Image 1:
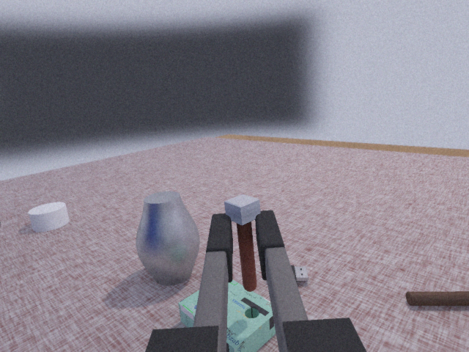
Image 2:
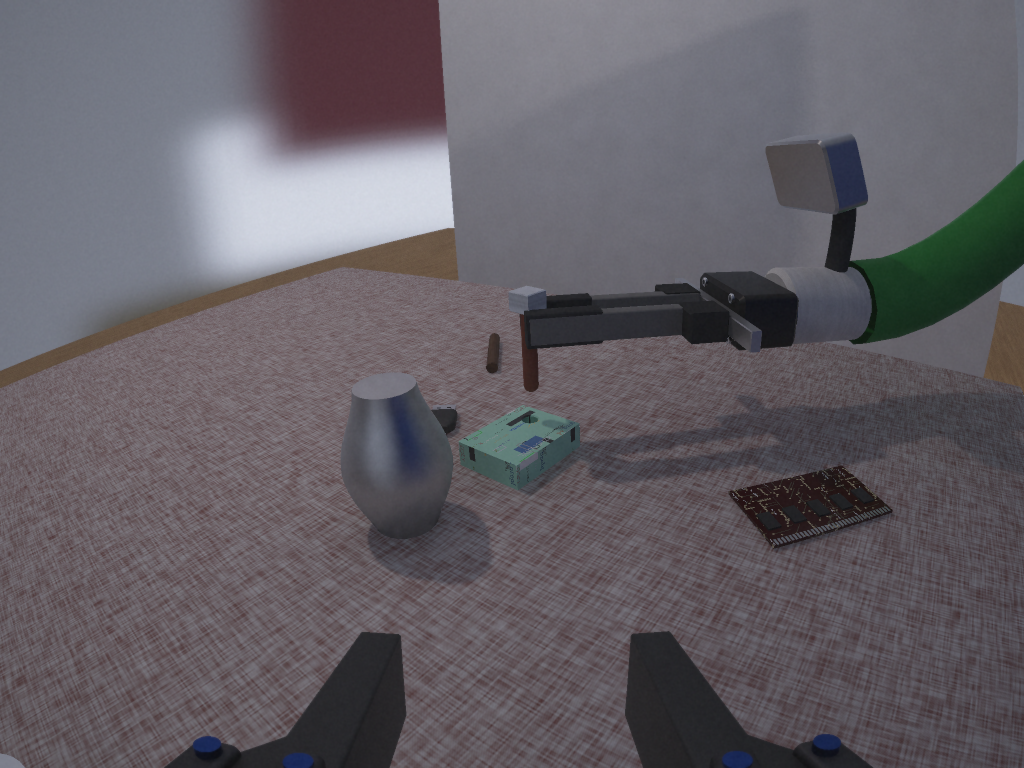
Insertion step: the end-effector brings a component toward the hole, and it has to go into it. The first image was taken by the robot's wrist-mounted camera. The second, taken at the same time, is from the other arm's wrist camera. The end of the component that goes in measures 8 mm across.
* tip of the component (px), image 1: (250, 290)
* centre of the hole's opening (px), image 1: (251, 312)
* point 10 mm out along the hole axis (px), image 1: (250, 297)
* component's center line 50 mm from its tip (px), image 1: (242, 208)
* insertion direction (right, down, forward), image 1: [0.07, 0.96, 0.28]
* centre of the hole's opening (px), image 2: (530, 418)
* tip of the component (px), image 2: (531, 391)
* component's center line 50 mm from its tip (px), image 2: (527, 299)
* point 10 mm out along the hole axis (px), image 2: (529, 402)
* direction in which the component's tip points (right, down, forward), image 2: [0.05, 0.90, 0.43]
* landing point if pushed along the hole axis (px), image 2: (532, 418)
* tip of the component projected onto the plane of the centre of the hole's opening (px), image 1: (252, 313)

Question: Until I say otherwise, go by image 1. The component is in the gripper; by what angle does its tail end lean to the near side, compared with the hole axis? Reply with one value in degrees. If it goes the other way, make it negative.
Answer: 0.1

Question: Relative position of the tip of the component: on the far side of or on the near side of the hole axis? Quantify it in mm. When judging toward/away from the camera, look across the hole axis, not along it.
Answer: near side, 1 mm

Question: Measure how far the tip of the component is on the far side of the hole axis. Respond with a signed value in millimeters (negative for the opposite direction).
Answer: -1

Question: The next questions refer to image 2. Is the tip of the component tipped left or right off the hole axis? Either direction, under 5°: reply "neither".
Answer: neither
